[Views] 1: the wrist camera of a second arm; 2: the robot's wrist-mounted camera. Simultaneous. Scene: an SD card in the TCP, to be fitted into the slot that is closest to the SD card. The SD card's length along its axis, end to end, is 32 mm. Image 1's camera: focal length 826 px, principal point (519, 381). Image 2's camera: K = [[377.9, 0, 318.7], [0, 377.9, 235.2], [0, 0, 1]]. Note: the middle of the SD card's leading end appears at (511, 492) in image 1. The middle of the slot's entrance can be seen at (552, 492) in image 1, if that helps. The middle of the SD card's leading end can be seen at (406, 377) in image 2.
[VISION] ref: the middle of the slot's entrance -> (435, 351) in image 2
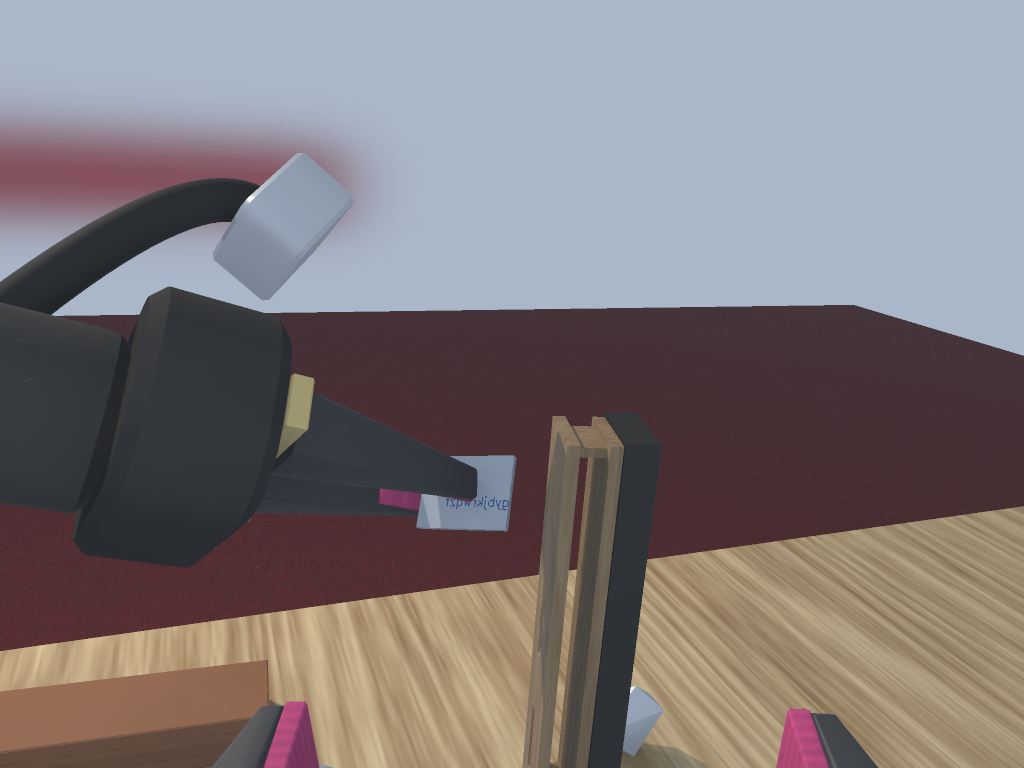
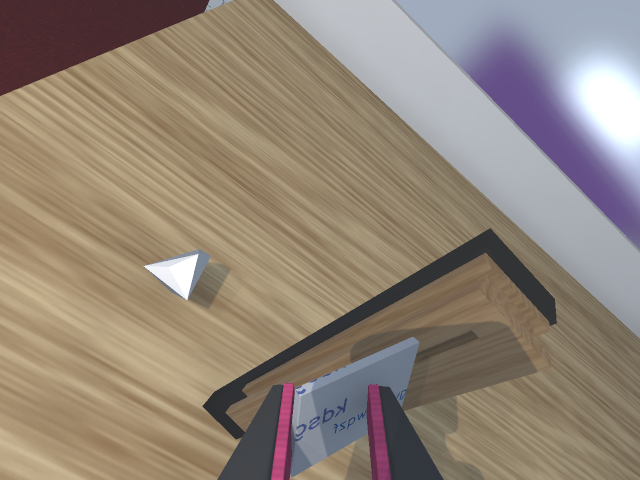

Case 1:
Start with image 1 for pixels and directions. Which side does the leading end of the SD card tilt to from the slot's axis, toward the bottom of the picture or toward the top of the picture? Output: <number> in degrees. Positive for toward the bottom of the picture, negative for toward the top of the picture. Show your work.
Leading end at (511, 492)
10 mm back along its center line: (482, 492)
If it were straight, that would be at (479, 492)
The difference has a component of 0.1 px toward the bottom of the picture
At about 3.18 px/mm, that's 0.1 / 3.18 = 0.0 mm
Its rear end leans asin(0.0 / 10) = 0° that way
Final answer: 0

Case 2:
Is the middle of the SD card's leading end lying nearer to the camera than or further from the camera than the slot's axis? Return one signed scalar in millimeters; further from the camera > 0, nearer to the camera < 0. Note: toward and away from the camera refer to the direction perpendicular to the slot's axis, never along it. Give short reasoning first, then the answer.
Image 1: leading end at (511, 492), slot at (552, 492)
Image 2: leading end at (406, 377), slot at (435, 351)
Let g be the gap along the axis, d the offset away from image 1's camera, and s the offset downward in image 1
s ≈ 0.2 mm
In image 1 it looks 13.1 mm out along the axis: 0.98 g + 0.18 d = 13.1
In image 2 it looks -4.9 mm across the axis (right is positive): -0.97 d - 0.24 s = -4.9
Solving: g = 12.4 mm, d = 5.0 mm
Final answer: +5.0

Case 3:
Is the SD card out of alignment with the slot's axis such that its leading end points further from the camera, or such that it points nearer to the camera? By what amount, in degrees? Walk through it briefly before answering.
If it were straight, the SD card would be seen about 82° from end-on
It's seen about 114° from end-on
Its rear end leans 114 - 82 = 32° further from the camera, so its leading end points nearer to the camera
Final answer: nearer, 32°

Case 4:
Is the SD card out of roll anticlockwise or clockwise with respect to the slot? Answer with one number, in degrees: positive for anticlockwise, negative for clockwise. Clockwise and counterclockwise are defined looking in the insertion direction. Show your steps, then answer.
Across its leading end, its midline runs from (506, 530) to (515, 456)
Matched to the slot, that would run from (517, 527) to (504, 457)
So it's rolled about 40° anticlockwise
Final answer: +40

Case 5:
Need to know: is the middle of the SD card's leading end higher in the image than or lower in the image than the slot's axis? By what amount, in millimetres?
lower, 0.2 mm
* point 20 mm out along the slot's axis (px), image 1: (488, 492)
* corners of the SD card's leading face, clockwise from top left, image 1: (514, 455), (516, 457), (508, 531), (505, 529)
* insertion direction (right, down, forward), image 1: [0.99, 0.03, 0.14]
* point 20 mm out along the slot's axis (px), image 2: (418, 414)
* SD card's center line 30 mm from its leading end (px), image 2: (301, 431)
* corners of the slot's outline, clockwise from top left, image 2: (399, 361), (471, 332), (478, 340), (405, 368)
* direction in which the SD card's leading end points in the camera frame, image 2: [0.83, -0.16, 0.53]
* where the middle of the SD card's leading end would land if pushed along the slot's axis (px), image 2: (418, 342)
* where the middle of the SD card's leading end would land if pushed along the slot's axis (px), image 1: (549, 493)

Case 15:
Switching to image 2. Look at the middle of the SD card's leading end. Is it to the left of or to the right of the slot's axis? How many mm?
left, 4.9 mm

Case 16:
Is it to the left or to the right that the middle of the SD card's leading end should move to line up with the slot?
right
